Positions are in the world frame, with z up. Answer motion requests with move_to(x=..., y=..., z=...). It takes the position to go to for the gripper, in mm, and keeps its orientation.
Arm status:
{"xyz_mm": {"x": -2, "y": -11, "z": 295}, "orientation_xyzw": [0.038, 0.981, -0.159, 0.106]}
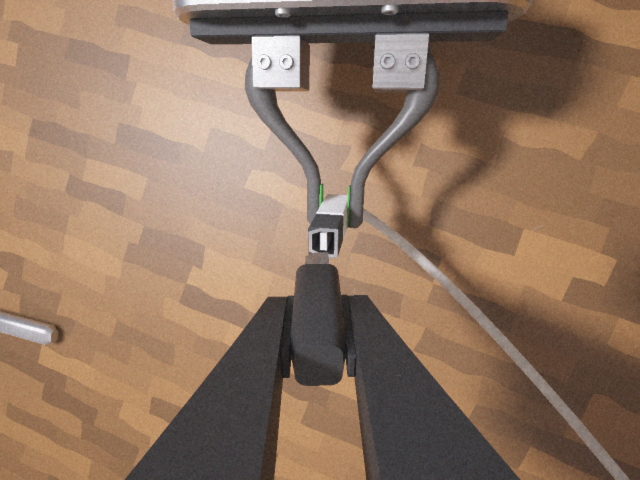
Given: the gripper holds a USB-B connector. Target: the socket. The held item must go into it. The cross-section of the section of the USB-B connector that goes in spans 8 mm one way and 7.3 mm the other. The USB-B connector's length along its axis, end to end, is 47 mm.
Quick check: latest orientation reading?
[0.038, 0.981, -0.159, 0.106]
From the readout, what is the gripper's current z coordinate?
295 mm
